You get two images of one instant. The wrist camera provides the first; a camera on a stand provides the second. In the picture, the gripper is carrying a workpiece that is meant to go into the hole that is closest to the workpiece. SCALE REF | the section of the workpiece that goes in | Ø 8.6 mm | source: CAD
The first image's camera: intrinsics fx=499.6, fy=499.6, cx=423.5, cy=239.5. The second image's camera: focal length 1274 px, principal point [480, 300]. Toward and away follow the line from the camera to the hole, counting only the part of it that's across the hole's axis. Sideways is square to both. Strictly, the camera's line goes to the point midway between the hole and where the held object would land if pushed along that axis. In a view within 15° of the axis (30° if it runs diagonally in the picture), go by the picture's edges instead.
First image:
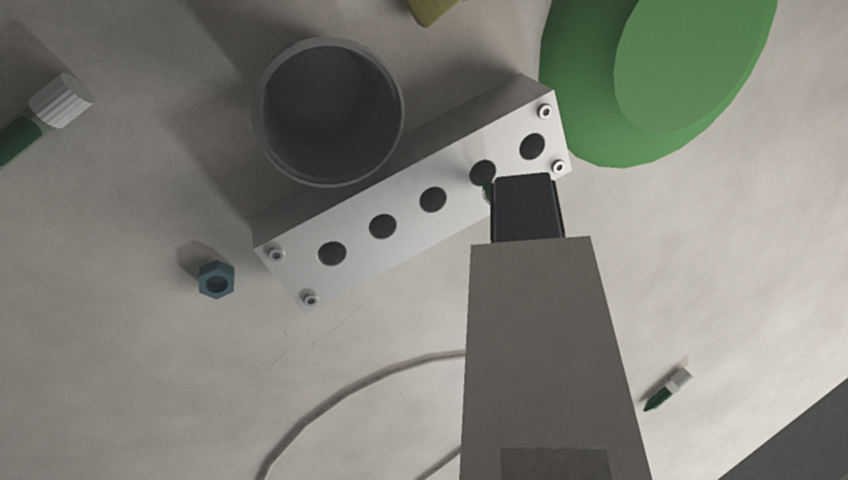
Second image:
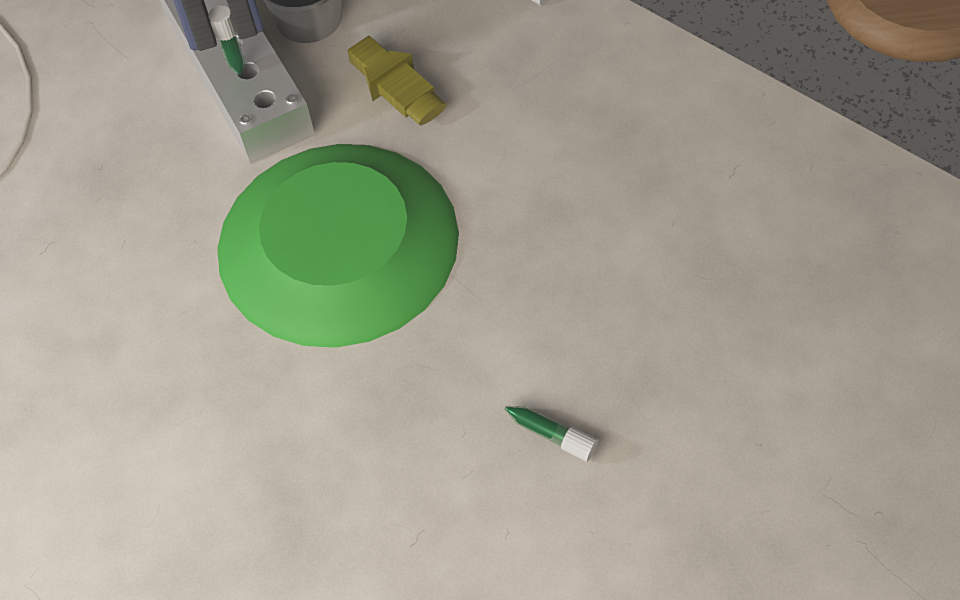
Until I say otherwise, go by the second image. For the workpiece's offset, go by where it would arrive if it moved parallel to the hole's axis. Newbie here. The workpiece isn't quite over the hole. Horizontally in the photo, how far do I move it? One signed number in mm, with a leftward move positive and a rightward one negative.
-4 mm
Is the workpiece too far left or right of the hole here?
left
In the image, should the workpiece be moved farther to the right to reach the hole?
Yes
